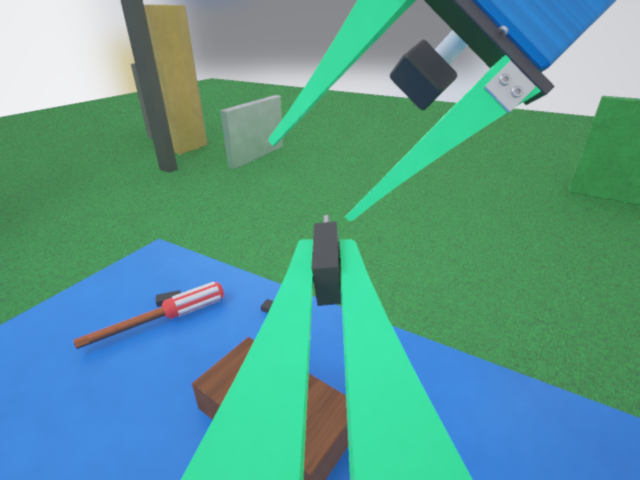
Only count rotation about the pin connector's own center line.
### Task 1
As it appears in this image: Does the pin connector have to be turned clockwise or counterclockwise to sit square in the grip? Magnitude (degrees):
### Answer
7° clockwise
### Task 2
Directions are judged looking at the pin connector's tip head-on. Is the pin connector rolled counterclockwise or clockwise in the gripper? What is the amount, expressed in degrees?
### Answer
7° clockwise
